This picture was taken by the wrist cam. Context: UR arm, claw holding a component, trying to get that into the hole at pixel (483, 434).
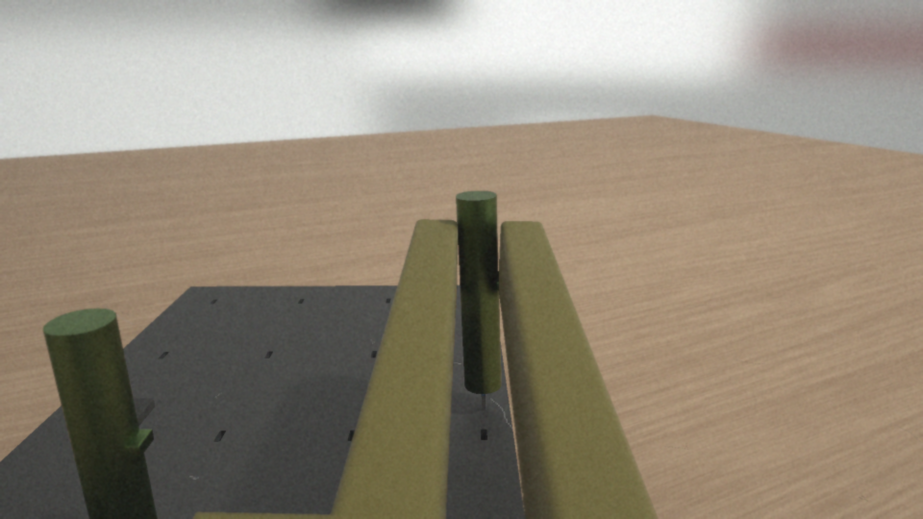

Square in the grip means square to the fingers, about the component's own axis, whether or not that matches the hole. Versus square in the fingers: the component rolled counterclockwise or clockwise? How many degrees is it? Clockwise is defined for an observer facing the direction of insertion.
0°

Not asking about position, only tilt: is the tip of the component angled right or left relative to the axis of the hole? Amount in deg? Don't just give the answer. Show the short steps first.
Tip at (483, 406)
50 mm back along its center line: (476, 216)
If it were straight, that would be at (485, 216)
The difference has a component of 8.9 px left
At about 4.38 px/mm, that's 8.9 / 4.38 = 2.0 mm
Its tail end leans asin(2.0 / 50) = 2° that way, so its tip points right
Final answer: Right, 2°

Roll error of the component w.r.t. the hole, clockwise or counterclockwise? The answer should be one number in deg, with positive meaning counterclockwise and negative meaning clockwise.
-1

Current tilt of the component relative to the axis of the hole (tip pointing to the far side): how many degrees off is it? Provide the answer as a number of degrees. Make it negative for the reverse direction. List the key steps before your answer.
If it were straight, the component would be seen about 57° from end-on
It's seen about 57° from end-on
Its tail end leans 57 - 57 = 0°
Final answer: 0

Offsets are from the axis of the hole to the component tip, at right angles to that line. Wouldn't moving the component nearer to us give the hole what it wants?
Yes

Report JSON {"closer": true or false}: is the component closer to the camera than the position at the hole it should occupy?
{"closer": false}
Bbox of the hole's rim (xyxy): [480, 429, 487, 440]
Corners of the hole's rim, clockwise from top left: (480, 429), (486, 429), (487, 440), (480, 440)
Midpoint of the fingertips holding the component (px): (478, 254)
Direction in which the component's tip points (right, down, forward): [0.04, 0.94, 0.32]
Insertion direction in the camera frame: [0.00, 0.94, 0.33]
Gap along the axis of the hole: 0.2 mm
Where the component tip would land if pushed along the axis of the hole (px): (483, 406)
